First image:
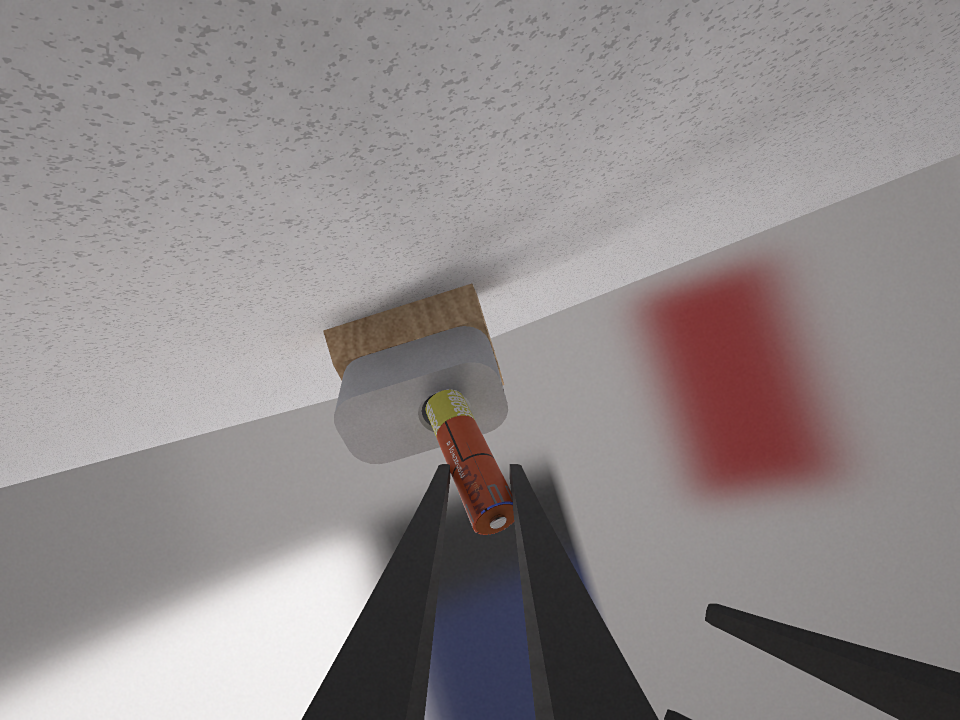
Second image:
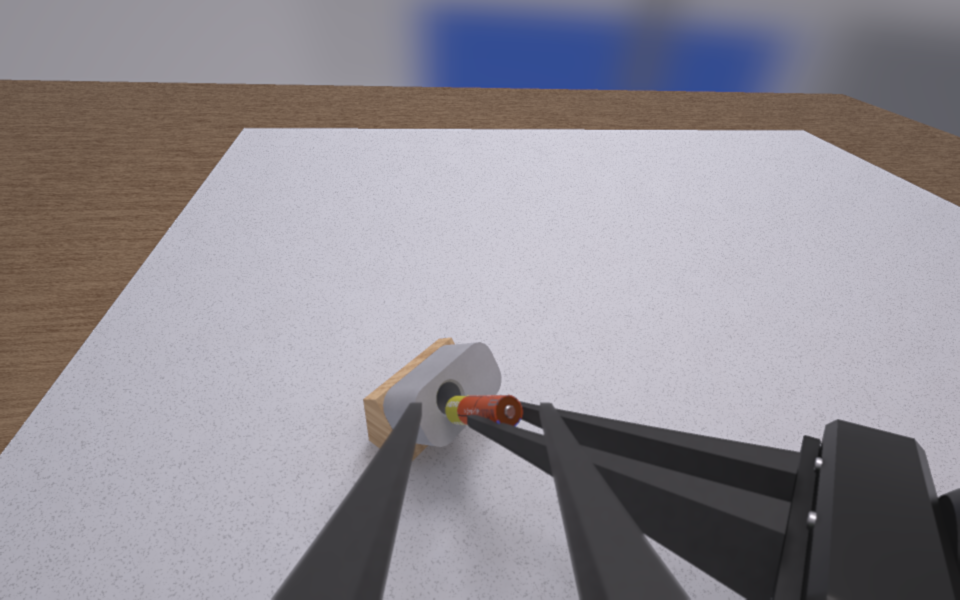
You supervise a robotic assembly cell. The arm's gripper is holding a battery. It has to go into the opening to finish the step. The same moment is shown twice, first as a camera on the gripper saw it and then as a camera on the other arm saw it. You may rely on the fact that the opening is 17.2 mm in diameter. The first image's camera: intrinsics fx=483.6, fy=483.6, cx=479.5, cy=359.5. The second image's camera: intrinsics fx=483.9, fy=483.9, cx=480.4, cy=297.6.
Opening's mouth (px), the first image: [445, 412]
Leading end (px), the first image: [444, 404]
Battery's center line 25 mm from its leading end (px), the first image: [467, 455]
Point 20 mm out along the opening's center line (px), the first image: [448, 449]
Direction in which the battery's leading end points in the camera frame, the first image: [-0.35, -0.58, 0.73]
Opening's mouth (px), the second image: [450, 398]
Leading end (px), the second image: [457, 410]
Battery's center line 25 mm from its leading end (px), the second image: [480, 410]
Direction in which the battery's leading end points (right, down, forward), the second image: [-0.48, 0.18, 0.86]
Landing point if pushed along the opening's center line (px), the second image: [453, 409]
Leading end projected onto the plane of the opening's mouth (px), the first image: [444, 399]

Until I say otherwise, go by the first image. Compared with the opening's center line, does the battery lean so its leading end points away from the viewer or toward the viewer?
Toward

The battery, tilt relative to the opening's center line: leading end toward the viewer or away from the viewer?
Toward

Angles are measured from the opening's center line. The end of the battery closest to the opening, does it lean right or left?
It leans left.

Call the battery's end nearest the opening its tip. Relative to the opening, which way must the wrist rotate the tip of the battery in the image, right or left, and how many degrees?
Right, 14 degrees

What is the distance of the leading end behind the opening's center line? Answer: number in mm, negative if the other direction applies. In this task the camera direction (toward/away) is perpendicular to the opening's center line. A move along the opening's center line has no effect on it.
-6.2

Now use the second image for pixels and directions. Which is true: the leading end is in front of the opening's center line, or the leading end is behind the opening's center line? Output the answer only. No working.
Behind

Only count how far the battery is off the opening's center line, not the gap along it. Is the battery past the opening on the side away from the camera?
Yes
